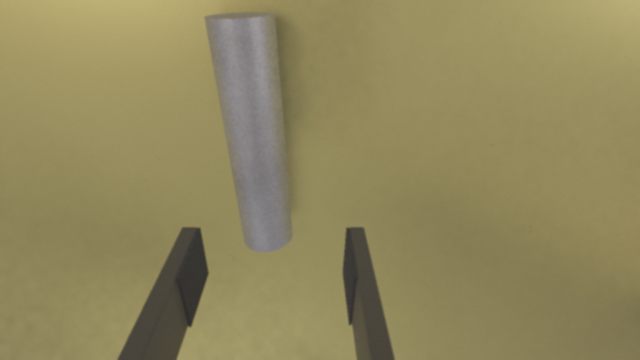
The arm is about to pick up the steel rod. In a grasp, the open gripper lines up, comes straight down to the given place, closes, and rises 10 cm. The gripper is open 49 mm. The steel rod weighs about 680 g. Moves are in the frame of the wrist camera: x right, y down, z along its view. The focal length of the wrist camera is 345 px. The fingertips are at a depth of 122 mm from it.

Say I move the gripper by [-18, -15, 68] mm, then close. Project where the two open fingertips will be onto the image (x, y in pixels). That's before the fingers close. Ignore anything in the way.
[213, 198] and [303, 199]

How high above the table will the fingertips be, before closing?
22 mm

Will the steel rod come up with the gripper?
No

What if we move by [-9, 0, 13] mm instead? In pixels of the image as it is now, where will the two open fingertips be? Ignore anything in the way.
[192, 244] and [318, 244]

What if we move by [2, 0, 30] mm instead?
[231, 236] and [342, 236]

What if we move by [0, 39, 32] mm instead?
[228, 325] and [339, 324]
